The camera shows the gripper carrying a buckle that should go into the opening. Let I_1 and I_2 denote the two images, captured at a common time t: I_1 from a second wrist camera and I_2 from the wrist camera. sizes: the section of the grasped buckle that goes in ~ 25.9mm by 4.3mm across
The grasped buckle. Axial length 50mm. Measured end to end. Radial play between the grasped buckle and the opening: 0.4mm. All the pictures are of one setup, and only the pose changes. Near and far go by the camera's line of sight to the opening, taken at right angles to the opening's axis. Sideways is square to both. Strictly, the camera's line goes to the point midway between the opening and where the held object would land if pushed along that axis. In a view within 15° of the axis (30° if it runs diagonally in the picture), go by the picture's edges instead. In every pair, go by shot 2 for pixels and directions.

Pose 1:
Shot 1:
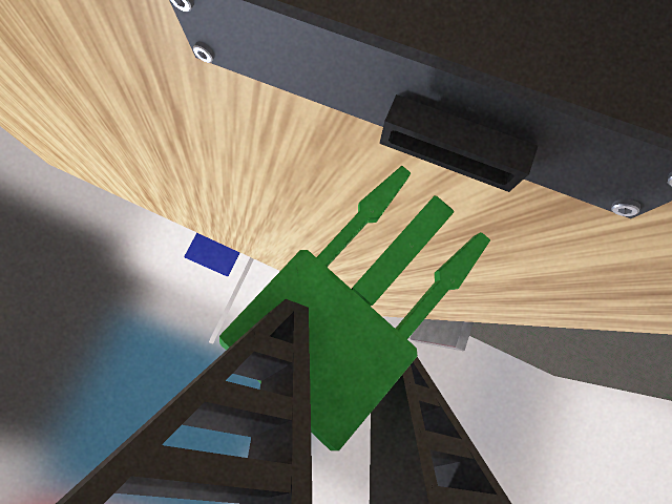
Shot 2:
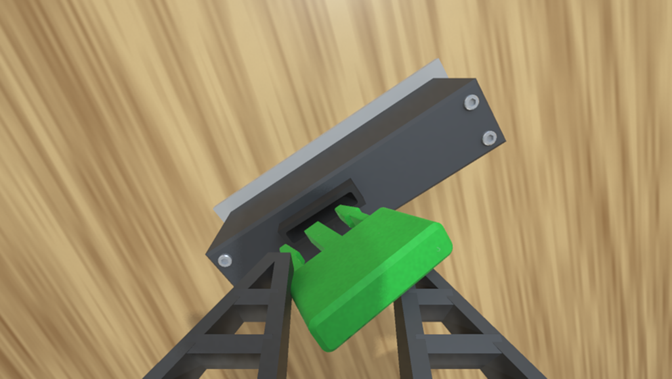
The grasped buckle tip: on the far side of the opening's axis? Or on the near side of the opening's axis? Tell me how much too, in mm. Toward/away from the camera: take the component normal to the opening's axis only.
0.2 mm to the far side
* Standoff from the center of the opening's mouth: 10.0 mm

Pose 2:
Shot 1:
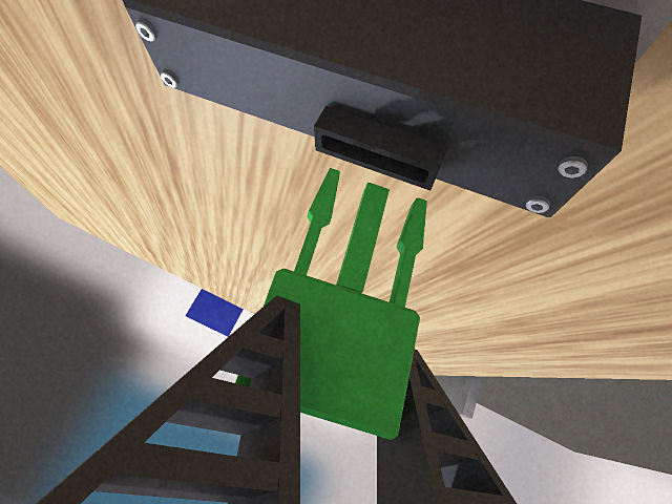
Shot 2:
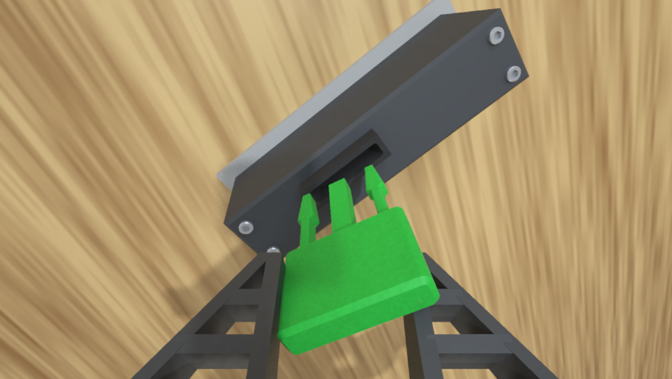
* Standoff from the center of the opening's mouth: 6.8 mm

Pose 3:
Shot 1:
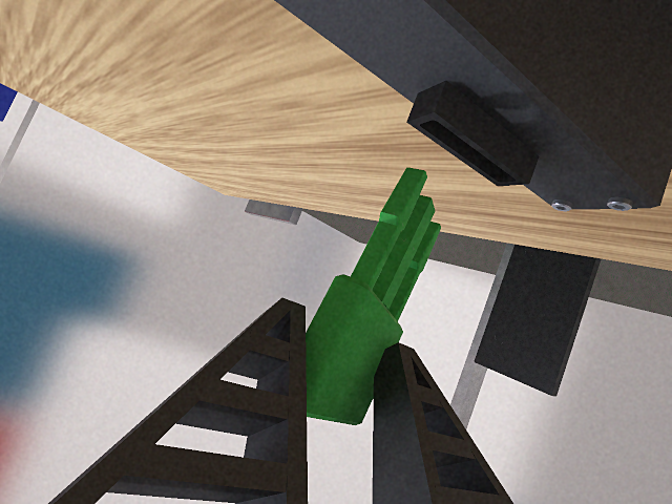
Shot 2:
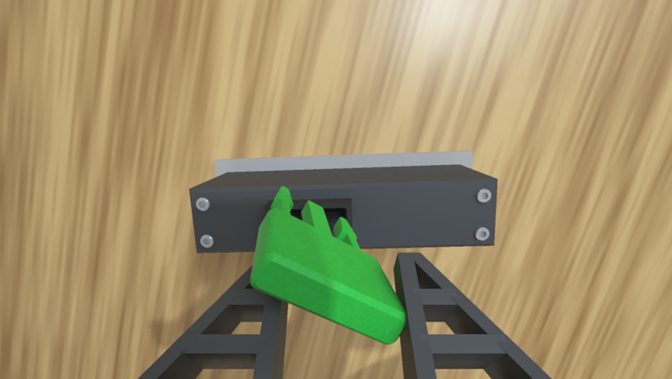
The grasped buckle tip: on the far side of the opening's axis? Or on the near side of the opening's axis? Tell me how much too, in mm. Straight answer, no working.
6.1 mm to the near side
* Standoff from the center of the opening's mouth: 12.1 mm

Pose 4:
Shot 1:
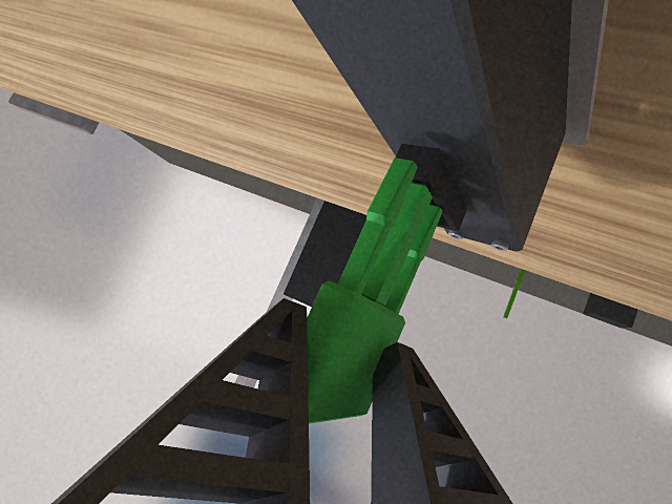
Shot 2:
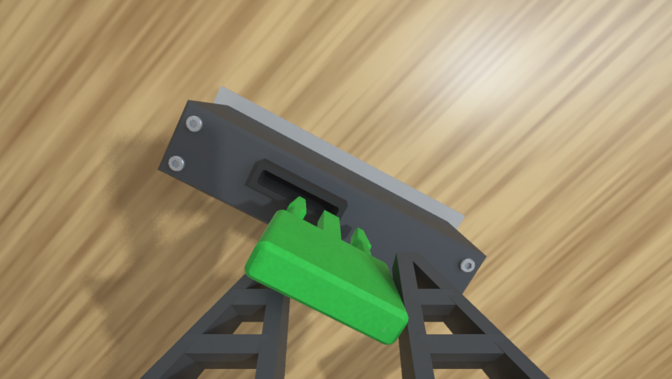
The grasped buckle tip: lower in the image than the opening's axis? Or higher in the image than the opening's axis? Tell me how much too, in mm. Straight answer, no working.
7.4 mm lower
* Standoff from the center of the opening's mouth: 0.7 mm
